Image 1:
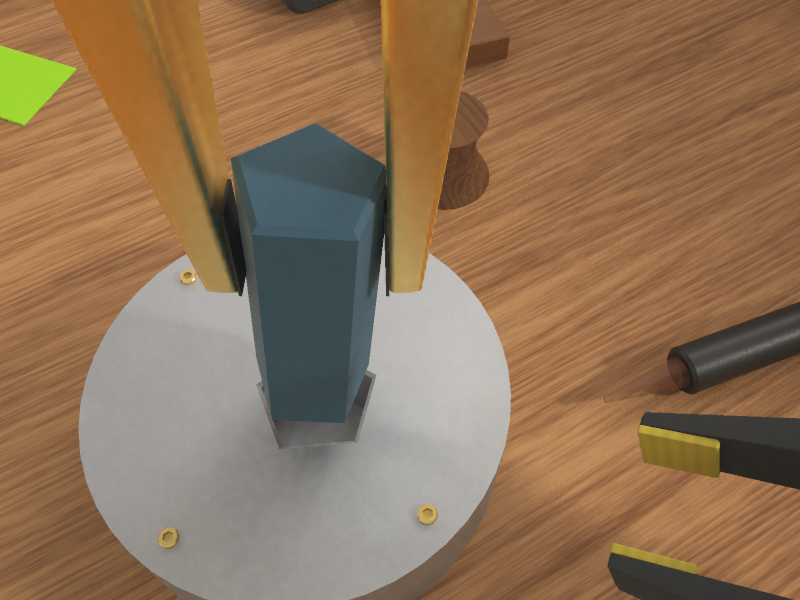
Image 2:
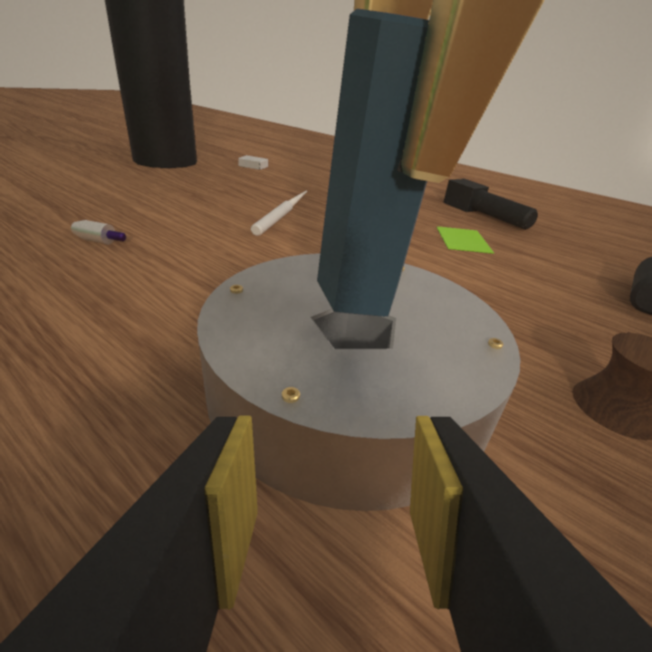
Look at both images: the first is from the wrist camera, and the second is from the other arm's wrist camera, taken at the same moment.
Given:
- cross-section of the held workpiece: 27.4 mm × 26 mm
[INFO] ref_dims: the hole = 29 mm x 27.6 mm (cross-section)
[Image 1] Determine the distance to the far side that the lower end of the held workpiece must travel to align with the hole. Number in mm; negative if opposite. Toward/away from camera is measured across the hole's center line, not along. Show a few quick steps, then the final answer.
Image 1: bottom at (311, 379), hole at (317, 397)
Image 2: bottom at (357, 295), hole at (356, 325)
Let g be the gap along the axis, d the offset away from image 1's camera, and s the offset to the right in image 1
s ≈ -0.3 mm
In image 1 it looks 4.5 mm out along the axis: 0.45 g + 0.89 d = 4.5
In image 2 it looks 9.9 mm out along the axis: 0.84 g + 0.36 d - 0.41 s = 9.9
Solving: g = 12.1 mm, d = -1.1 mm
=> 1.1
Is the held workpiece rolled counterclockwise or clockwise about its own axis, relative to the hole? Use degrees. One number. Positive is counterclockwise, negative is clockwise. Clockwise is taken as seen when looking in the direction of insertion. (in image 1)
-5
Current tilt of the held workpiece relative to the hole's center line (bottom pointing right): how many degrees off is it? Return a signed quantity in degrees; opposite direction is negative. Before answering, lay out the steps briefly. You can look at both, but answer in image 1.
Bottom at (311, 379)
50 mm back along its center line: (310, 256)
If it were straight, that would be at (284, 257)
The difference has a component of 25.7 px right
At about 5.33 px/mm, that's 25.7 / 5.33 = 4.8 mm
Its upper end leans asin(4.8 / 50) = 6° that way, so its bottom points left
=> -6
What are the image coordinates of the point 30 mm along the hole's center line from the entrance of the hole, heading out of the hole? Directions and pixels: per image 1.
(304, 338)
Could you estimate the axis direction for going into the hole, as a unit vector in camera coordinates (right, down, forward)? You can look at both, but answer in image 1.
[0.00, 0.54, 0.84]
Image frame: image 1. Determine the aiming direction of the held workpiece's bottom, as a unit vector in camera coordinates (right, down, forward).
[-0.10, 0.55, 0.83]
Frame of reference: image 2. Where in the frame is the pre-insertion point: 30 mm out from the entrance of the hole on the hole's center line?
(368, 243)
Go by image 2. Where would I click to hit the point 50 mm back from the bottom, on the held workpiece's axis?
(392, 129)
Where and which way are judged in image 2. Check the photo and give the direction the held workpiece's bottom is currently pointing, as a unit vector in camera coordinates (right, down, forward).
[-0.13, 0.77, 0.63]
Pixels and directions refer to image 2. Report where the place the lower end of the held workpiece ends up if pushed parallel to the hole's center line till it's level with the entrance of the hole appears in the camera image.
(353, 325)
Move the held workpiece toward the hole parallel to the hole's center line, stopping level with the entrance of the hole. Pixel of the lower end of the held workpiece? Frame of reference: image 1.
(316, 401)
